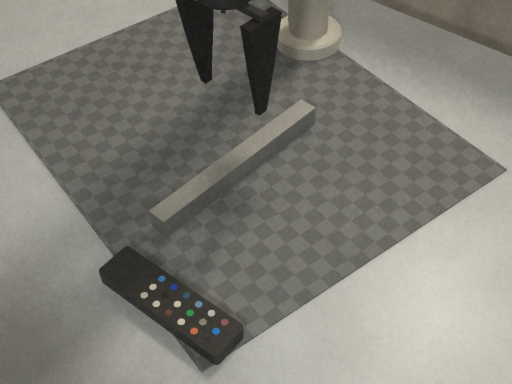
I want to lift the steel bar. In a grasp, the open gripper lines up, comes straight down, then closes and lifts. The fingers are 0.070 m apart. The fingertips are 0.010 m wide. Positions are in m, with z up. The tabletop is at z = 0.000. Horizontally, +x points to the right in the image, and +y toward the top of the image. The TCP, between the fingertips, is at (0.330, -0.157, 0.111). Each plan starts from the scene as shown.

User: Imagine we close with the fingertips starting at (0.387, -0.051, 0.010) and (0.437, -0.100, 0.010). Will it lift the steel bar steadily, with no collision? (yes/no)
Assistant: no

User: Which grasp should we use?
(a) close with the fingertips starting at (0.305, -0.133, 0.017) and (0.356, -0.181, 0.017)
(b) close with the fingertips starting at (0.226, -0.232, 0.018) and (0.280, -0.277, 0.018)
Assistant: (a)

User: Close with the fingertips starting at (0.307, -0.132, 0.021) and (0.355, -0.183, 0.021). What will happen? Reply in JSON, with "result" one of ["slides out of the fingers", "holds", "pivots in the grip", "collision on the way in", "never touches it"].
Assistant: {"result": "holds"}

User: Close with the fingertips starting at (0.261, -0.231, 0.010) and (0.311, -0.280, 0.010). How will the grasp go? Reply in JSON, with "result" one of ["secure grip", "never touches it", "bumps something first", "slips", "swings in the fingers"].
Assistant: {"result": "bumps something first"}

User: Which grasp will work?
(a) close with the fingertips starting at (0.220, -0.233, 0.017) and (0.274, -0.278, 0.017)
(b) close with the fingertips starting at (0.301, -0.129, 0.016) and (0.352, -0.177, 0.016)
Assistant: (b)
